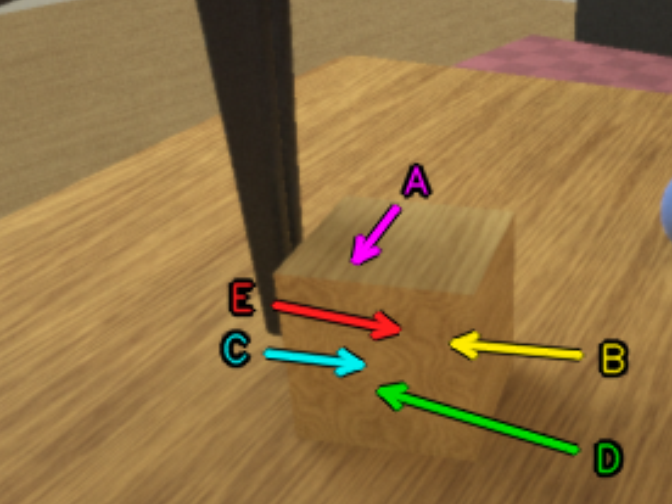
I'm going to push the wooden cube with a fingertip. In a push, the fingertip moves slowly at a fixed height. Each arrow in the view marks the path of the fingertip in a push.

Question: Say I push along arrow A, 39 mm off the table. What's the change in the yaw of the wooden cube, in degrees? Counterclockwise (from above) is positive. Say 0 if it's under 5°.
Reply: 19
